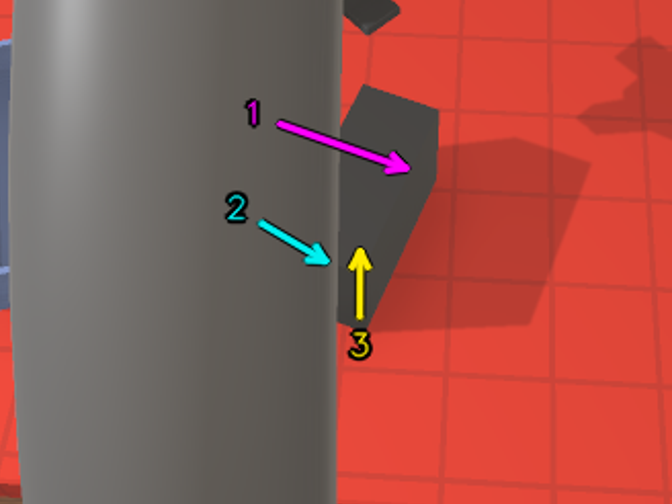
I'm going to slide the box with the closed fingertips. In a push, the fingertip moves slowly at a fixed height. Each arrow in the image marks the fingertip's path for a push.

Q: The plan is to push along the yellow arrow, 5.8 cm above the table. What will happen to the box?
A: It slides along with almost no turn.
